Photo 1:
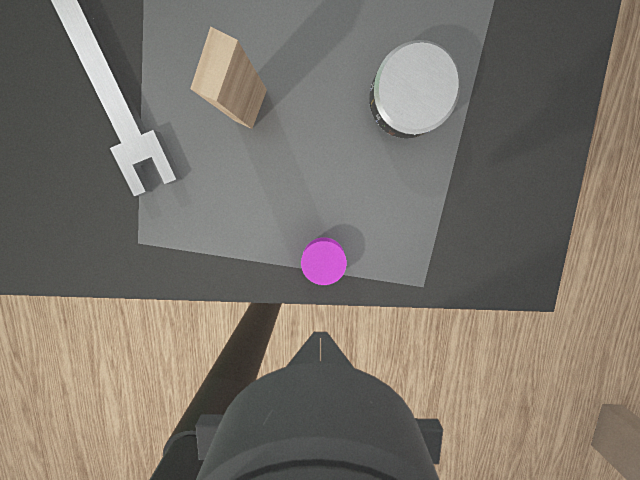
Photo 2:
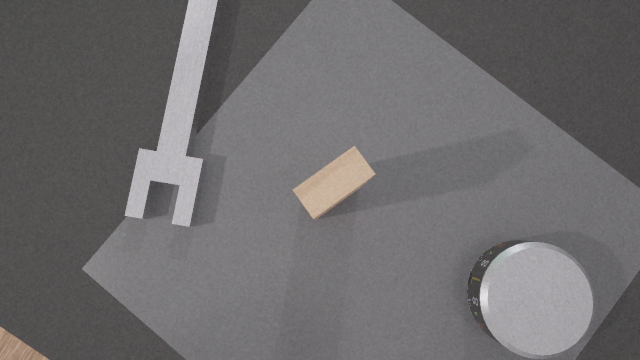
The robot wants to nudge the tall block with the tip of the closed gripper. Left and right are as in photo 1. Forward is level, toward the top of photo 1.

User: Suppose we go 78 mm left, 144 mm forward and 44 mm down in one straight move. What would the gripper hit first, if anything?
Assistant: Nothing
